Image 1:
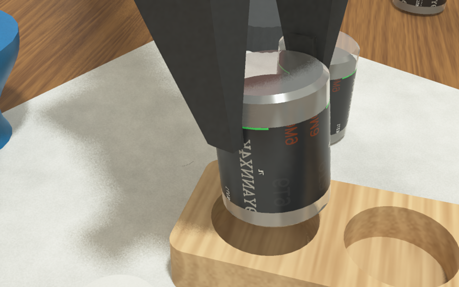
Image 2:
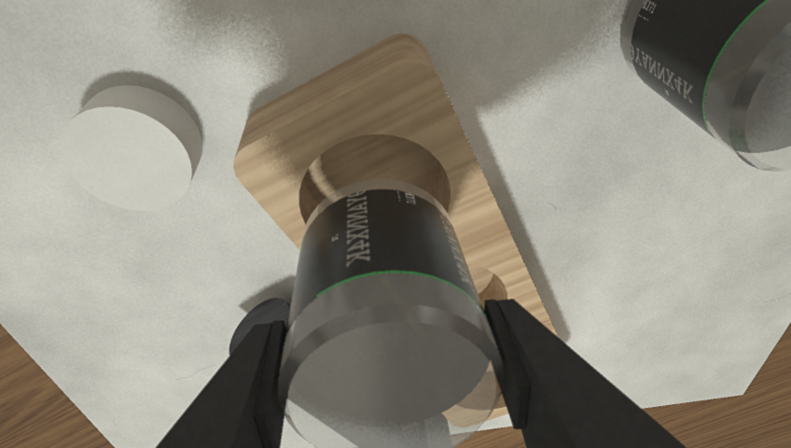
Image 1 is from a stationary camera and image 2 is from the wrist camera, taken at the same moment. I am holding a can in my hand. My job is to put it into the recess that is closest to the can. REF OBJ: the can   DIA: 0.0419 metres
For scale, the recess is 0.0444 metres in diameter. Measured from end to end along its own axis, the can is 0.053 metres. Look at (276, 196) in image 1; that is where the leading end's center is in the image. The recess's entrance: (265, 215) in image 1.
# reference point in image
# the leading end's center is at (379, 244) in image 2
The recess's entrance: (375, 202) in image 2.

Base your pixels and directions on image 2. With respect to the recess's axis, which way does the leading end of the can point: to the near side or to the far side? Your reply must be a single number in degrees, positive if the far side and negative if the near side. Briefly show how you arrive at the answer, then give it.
If it were straight, the can would be seen about 41° from end-on
It's seen about 33° from end-on
Its back end leans 41 - 33 = 8° to the near side, so its leading end points to the far side
So: +8
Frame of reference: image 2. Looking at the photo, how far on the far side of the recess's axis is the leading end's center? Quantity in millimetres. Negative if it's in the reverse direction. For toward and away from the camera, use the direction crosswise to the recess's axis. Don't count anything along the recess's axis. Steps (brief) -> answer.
Image 2: leading end at (379, 244), recess at (375, 202)
Image 1: leading end at (276, 196), recess at (265, 215)
Let g be the gap along the axis, d the offset away from image 2's camera, and s the offset to the right in image 2
s ≈ -0.3 mm
In image 2 it looks 11.7 mm out along the axis: 0.59 g + 0.81 d = 11.7
In image 1 it looks 7.8 mm out along the axis: 0.73 g - 0.38 d + 0.57 s = 7.8
Solving: g = 13.4 mm, d = 4.7 mm
So: +4.7
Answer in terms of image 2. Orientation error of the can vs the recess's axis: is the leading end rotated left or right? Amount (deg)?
0°
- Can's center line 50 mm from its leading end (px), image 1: (268, 79)
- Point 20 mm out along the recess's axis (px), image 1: (268, 177)
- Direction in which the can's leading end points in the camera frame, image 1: [0.10, 0.86, 0.51]
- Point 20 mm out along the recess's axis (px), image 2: (380, 247)
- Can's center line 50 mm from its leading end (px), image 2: (392, 387)
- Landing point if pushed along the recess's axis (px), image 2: (376, 215)
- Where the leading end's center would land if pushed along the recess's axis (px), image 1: (274, 221)
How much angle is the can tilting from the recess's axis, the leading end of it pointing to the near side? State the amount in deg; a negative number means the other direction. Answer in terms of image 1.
+4
